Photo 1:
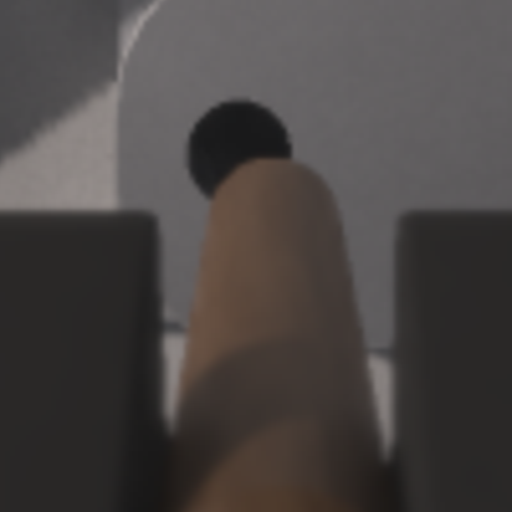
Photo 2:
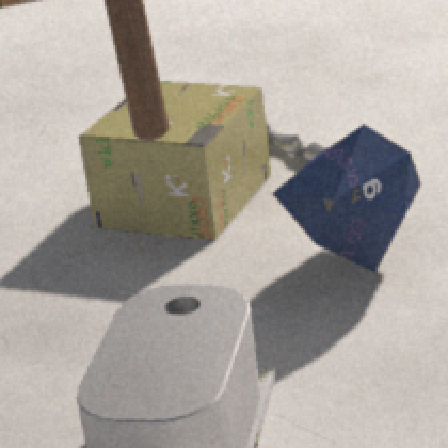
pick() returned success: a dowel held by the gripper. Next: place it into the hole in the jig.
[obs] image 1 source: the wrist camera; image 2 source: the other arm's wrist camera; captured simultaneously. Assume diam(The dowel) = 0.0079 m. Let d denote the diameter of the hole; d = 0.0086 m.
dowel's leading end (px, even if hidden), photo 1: [274, 222]
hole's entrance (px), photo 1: [238, 153]
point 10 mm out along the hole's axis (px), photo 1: [235, 166]
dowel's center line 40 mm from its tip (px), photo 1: [275, 412]
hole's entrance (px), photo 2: [182, 305]
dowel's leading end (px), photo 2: [152, 135]
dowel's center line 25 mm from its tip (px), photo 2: [128, 23]
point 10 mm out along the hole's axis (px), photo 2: [176, 268]
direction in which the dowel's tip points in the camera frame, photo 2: [0.12, 0.85, 0.51]
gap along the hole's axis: 44.6 mm
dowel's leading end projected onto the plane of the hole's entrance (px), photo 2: [179, 313]
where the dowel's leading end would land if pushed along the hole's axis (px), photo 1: [279, 152]
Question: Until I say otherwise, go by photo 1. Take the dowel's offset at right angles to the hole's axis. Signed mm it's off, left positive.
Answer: -3.3 mm
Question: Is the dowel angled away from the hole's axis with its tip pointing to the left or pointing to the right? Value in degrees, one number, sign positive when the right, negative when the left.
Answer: -0.7
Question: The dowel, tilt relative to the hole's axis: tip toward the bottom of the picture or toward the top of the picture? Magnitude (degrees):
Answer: up, 3.1°
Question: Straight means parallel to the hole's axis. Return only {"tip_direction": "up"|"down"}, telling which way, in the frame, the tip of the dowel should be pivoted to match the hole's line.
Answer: {"tip_direction": "down"}
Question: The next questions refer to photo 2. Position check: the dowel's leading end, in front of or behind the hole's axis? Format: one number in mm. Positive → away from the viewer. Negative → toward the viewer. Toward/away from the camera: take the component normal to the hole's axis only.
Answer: -3.2
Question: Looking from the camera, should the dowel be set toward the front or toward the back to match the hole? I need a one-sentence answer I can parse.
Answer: It should be set toward the back.
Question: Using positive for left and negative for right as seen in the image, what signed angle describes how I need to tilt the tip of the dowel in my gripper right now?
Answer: 3.2°
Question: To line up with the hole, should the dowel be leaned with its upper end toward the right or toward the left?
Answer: Its upper end should be leaned toward the right.
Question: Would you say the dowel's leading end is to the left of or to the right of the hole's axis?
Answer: left
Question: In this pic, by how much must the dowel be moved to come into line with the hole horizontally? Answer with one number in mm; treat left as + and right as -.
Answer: -0.9 mm
